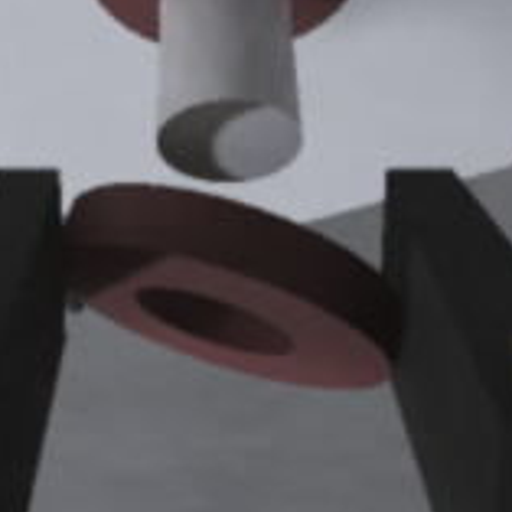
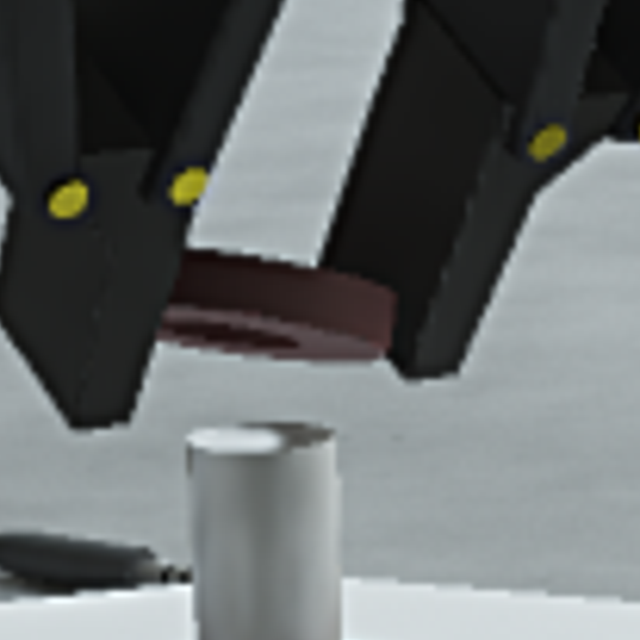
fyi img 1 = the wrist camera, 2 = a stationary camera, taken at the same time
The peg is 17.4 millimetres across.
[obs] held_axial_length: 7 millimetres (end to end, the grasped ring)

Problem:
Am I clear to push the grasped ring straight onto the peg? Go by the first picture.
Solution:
No. Tilt the grasped ring's rear end 18° right and 8° to the near side, pivoting on its leading end. Move the grasped ring 7.6 mm to the near side. Then guide it straight on.
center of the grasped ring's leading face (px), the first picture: [230, 263]
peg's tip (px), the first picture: [229, 143]
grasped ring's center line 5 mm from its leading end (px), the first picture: [218, 305]
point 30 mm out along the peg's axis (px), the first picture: [238, 410]
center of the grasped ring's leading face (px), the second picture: [222, 333]
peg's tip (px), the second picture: [261, 436]
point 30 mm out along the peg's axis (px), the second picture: [251, 179]
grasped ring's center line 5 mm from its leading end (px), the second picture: [228, 291]
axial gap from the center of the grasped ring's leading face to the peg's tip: 11.2 mm
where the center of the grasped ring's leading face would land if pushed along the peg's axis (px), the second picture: [226, 427]
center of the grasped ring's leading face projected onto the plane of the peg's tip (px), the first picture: [228, 178]
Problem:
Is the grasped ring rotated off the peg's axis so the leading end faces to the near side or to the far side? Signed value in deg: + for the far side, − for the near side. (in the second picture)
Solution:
-17
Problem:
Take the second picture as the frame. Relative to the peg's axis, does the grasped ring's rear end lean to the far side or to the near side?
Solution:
far side
